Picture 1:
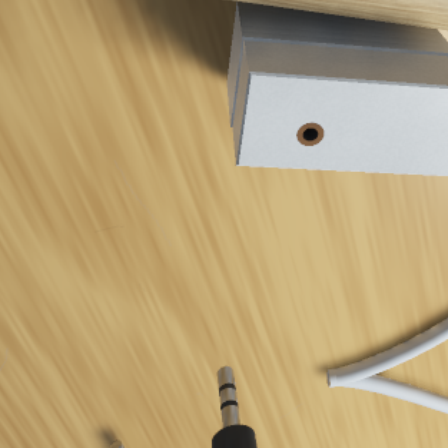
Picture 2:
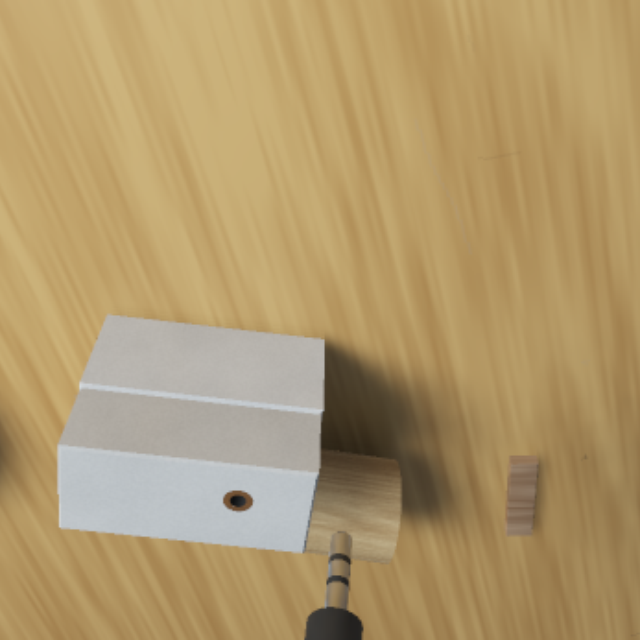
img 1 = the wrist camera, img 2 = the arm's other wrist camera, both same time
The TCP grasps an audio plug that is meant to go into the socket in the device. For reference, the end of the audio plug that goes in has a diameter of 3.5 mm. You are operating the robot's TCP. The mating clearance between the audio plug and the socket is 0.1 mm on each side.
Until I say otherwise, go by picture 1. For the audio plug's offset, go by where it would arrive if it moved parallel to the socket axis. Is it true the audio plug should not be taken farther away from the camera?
Yes

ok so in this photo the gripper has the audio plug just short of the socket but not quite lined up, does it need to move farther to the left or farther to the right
farther to the right

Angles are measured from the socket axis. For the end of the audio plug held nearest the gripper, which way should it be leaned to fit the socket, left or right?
left

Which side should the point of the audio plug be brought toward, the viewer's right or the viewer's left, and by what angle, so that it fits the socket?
The viewer's right, 4°

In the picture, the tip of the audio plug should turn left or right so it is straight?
right
